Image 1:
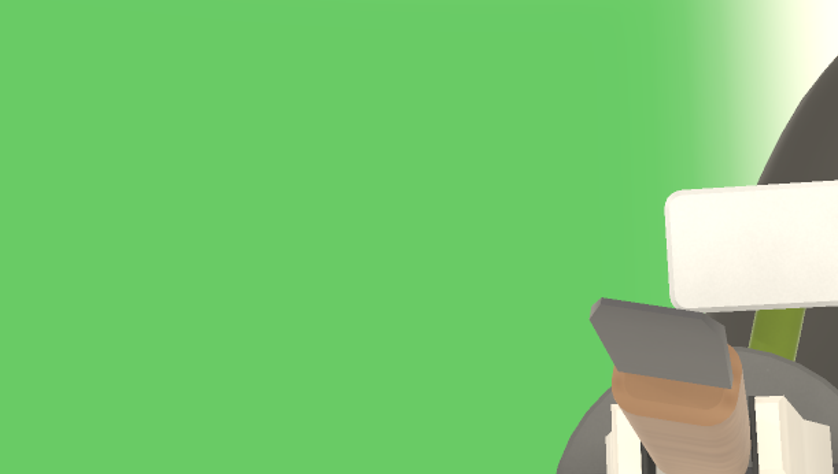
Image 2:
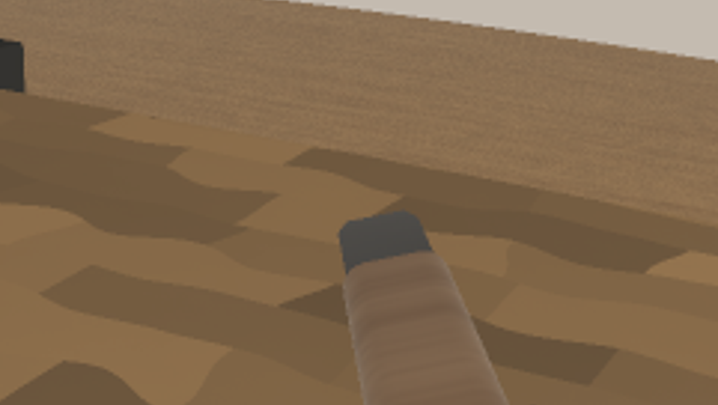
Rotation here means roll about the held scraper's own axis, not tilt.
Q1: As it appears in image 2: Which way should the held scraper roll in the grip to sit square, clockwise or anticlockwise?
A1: clockwise
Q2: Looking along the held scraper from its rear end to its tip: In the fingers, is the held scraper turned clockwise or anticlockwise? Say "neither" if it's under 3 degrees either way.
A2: anticlockwise
